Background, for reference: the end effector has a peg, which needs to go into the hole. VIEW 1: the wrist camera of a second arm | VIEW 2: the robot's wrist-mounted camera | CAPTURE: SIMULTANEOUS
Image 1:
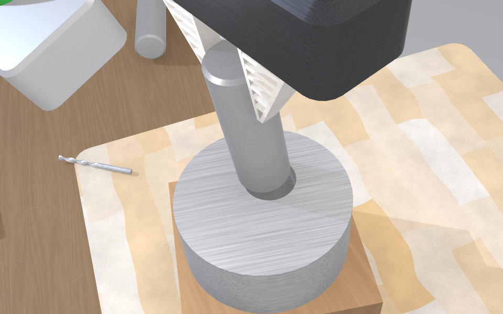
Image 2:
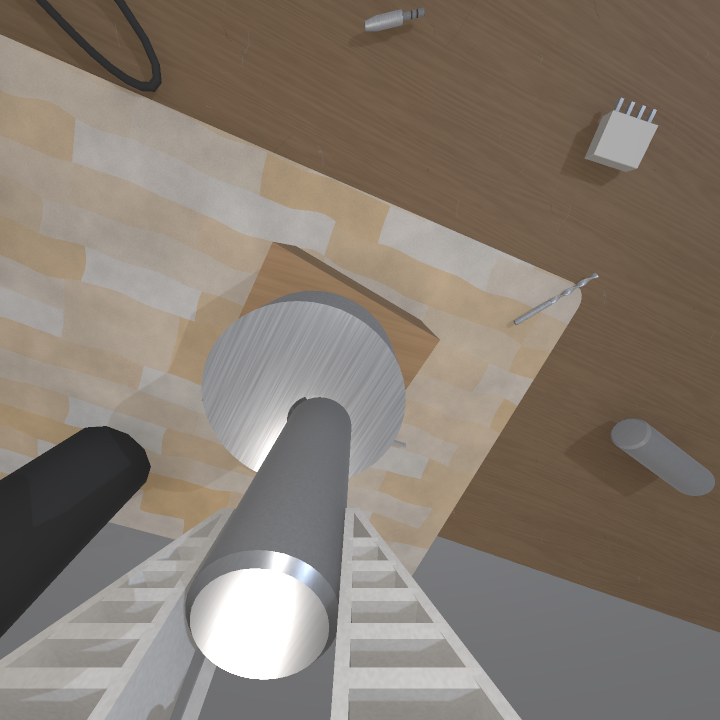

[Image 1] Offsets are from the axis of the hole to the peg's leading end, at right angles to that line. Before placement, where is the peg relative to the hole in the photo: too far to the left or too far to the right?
It's too far to the left.
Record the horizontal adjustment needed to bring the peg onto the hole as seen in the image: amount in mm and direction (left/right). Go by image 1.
2.9 mm right
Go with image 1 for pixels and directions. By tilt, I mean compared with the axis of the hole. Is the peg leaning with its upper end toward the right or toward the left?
Its upper end is leaning toward the left.
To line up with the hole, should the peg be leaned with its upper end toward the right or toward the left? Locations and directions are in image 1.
Its upper end should be leaned toward the right.
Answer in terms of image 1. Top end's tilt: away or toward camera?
toward
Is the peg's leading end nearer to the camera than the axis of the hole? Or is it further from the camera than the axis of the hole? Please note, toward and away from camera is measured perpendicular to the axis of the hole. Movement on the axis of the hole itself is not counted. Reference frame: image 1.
Further
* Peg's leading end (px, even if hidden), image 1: (264, 171)
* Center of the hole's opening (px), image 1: (269, 178)
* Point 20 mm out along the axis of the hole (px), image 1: (268, 156)
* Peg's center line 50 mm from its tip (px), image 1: (249, 117)
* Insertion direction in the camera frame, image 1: [0.06, 0.64, 0.76]
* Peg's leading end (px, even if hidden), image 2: (320, 425)
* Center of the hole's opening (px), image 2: (316, 422)
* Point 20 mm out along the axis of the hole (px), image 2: (310, 445)
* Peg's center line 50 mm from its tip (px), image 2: (301, 487)
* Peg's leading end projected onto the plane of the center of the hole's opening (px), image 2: (322, 419)
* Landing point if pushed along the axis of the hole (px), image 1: (264, 177)
